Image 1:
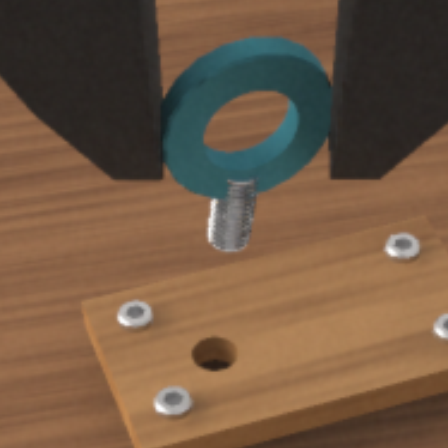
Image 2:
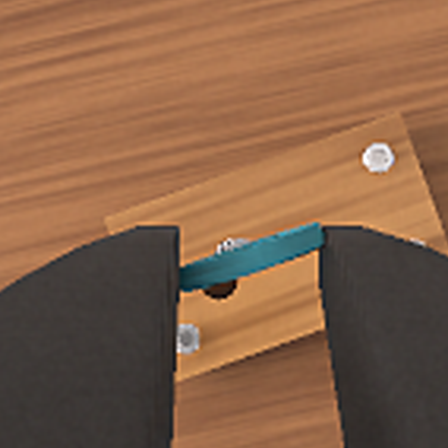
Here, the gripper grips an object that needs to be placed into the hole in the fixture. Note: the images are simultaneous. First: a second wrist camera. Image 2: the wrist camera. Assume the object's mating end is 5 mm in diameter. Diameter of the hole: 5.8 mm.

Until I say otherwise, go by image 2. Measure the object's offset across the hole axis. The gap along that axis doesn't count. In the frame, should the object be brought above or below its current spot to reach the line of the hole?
Below
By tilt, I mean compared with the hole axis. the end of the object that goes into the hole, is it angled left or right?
left
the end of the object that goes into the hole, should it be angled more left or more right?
right
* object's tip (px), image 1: (228, 238)
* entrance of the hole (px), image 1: (214, 353)
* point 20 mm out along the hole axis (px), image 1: (212, 228)
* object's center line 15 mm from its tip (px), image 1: (244, 135)
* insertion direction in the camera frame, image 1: [0.02, 0.58, 0.81]
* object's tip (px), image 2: (232, 257)
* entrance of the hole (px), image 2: (218, 280)
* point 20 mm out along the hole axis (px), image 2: (219, 275)
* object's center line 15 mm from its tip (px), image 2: (248, 257)
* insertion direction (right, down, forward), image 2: [0.00, 0.07, 1.00]
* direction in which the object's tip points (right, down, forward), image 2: [-0.12, 0.02, 0.99]
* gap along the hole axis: 16.3 mm
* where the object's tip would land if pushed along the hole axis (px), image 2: (230, 262)
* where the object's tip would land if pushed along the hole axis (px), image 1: (229, 338)
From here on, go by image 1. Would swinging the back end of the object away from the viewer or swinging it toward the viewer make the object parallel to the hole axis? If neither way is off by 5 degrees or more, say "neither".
neither
